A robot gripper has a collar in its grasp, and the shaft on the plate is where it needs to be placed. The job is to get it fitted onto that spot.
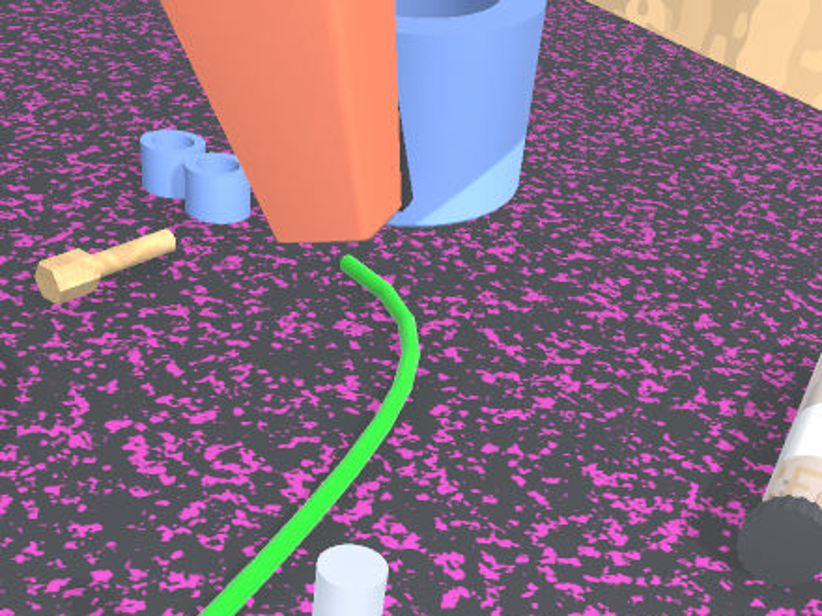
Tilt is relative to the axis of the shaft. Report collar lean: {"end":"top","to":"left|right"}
{"end":"top","to":"left"}
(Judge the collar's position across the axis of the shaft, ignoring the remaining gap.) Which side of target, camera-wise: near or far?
Far.
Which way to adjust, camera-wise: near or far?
Near.
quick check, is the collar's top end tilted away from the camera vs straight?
no
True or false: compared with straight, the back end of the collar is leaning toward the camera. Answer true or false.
true
